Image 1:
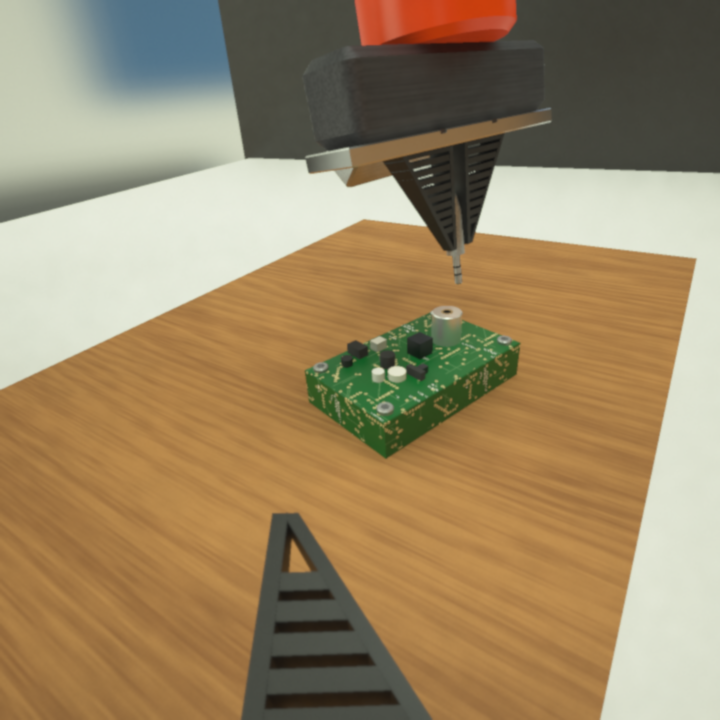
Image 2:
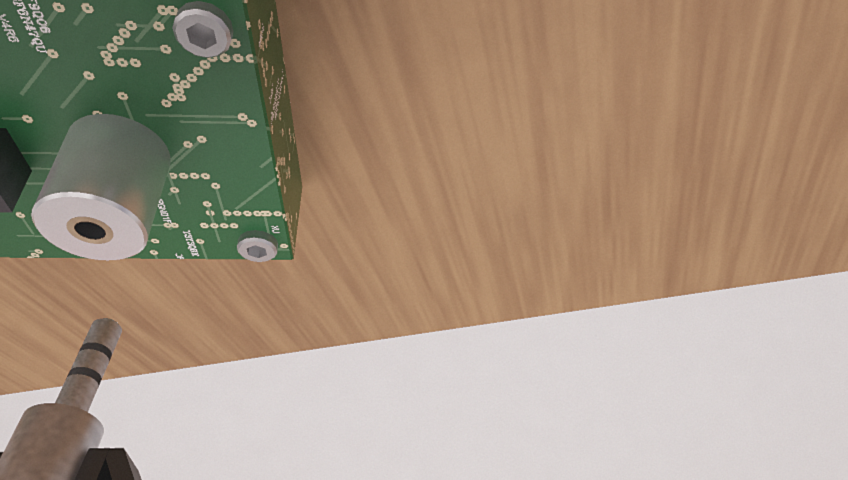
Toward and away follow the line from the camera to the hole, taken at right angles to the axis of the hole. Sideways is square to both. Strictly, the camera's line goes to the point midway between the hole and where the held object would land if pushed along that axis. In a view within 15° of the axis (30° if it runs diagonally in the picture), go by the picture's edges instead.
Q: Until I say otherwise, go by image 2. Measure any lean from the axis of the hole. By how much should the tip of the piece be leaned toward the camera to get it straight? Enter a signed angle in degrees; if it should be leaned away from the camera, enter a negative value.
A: 9°
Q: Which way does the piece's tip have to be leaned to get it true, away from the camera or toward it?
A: Toward
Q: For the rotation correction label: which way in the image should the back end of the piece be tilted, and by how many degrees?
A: Right, 5°
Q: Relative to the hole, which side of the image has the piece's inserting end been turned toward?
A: Right
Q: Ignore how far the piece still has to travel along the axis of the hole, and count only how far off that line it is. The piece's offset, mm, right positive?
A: 6 mm
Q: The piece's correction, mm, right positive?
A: -6 mm
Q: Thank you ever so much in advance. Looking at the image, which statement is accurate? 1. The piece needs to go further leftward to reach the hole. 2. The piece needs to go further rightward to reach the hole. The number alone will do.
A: 1
